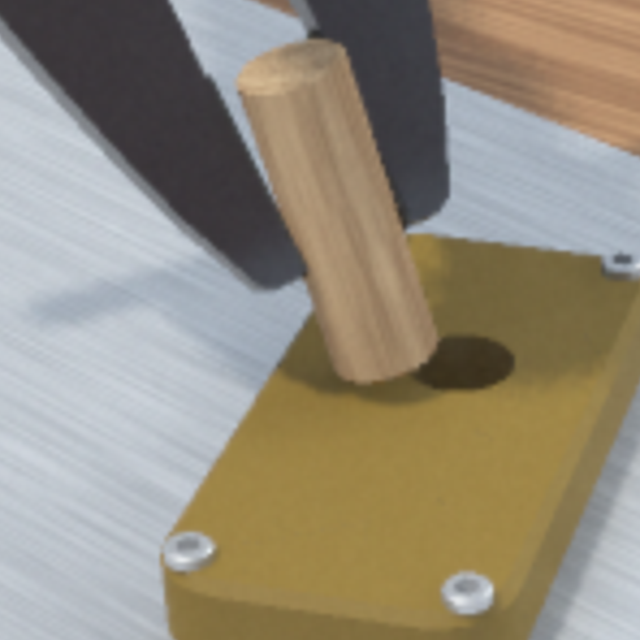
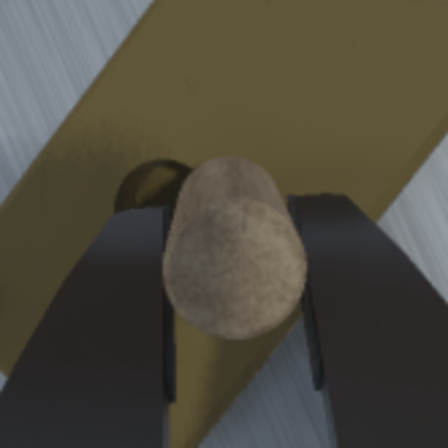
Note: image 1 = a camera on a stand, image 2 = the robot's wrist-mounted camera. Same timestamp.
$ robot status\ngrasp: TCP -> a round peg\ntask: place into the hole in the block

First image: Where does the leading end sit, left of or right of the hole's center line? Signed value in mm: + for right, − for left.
-10.5
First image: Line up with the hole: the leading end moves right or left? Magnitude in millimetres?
right, 10.5 mm
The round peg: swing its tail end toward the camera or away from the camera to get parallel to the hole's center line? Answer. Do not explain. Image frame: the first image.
toward
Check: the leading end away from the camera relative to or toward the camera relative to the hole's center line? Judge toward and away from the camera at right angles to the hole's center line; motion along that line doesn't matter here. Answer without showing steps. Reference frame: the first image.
toward
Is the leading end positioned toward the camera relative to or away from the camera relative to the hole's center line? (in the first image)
toward
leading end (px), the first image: [387, 356]
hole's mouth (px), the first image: [460, 362]
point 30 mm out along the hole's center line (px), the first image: [455, 177]
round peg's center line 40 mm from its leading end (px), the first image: [302, 105]
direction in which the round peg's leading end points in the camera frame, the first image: [0.24, 0.78, 0.58]
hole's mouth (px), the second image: [163, 210]
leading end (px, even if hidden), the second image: [229, 206]
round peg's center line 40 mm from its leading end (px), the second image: [233, 258]
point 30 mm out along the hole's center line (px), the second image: [100, 214]
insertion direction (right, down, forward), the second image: [0.19, 0.03, 0.98]
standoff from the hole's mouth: 4.2 mm
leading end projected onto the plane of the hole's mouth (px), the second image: [234, 206]
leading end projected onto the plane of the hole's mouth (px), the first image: [388, 381]
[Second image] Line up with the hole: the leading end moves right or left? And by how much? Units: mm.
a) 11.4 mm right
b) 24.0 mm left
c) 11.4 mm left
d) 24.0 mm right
c
